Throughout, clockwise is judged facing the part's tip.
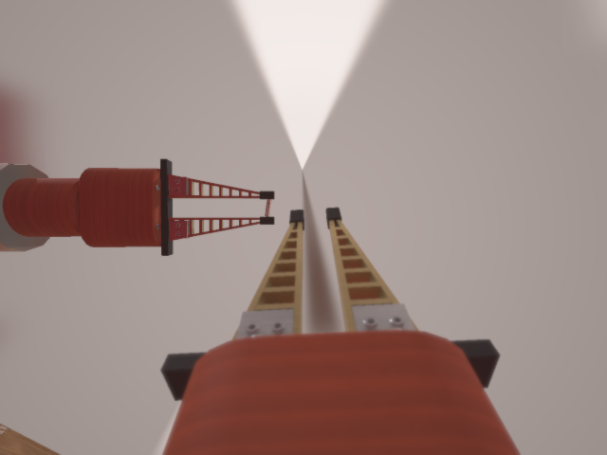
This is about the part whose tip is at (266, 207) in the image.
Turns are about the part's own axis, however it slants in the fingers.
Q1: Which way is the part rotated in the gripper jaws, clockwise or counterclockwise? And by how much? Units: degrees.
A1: Clockwise, 9 deg
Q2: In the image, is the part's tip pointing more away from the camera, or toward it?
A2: Toward
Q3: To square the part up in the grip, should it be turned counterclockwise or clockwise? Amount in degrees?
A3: Counterclockwise, 9 deg
